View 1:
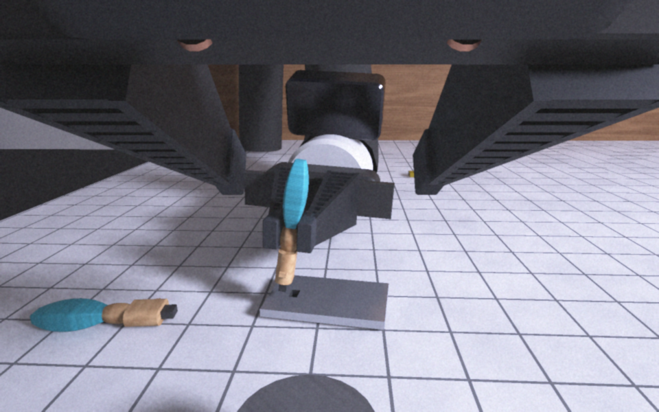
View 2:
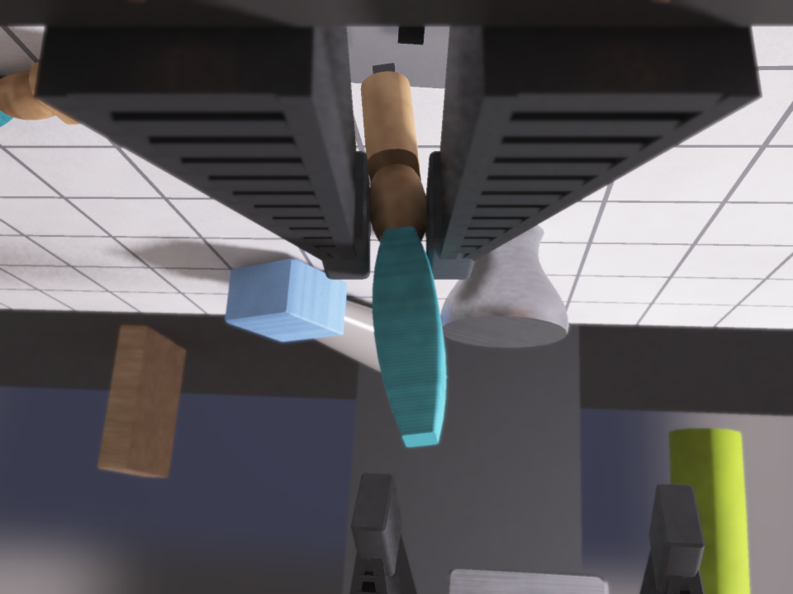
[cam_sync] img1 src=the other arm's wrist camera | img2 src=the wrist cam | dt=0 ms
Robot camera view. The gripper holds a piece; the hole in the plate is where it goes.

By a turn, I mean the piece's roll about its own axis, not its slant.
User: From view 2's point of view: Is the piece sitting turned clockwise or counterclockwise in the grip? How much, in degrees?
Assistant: 6° counterclockwise

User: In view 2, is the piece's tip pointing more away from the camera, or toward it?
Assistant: away
